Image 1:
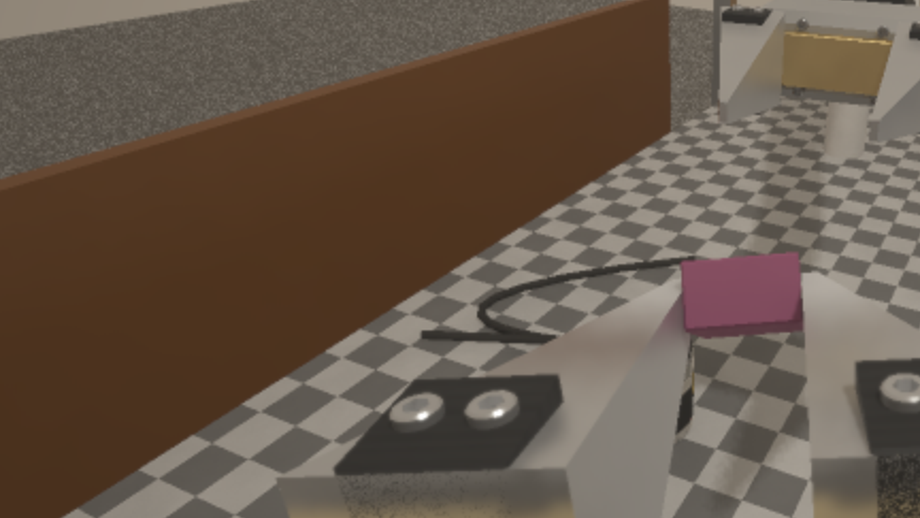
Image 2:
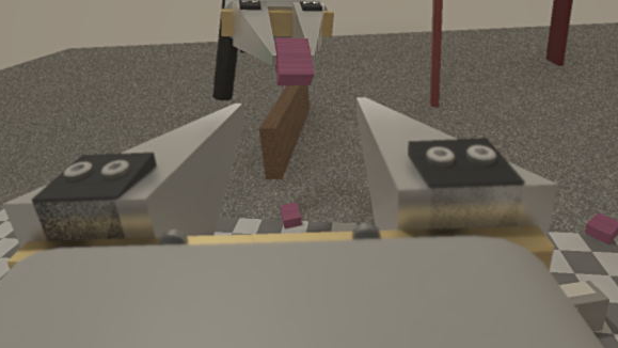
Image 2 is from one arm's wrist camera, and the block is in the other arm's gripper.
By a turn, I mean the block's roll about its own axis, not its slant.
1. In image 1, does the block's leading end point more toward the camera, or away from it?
away
